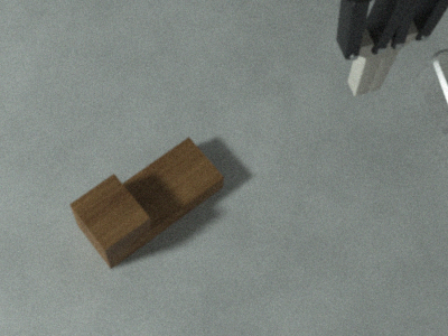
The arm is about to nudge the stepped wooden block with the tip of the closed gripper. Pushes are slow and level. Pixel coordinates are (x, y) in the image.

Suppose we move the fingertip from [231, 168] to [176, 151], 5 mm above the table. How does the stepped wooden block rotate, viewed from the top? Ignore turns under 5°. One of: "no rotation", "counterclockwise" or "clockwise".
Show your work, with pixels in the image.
In the image, it goes mostly left.
The center of mass is at [138, 206]. Projected to the push's height, it's at [139, 212].
The push's line passes above the center of mass.
Pushing left, above the center of mass, turns it counterclockwise.
Answer: counterclockwise
